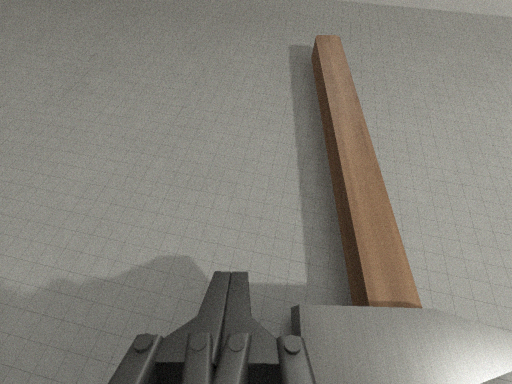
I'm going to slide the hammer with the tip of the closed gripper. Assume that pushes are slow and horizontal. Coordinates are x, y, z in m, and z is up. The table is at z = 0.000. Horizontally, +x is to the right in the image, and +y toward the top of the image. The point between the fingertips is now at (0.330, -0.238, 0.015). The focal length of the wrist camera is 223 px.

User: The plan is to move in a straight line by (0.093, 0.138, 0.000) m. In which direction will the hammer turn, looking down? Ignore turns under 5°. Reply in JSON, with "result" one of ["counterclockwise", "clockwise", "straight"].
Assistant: {"result": "clockwise"}

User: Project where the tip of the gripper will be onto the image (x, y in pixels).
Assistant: (368, 87)

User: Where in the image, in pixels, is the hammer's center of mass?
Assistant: (379, 298)
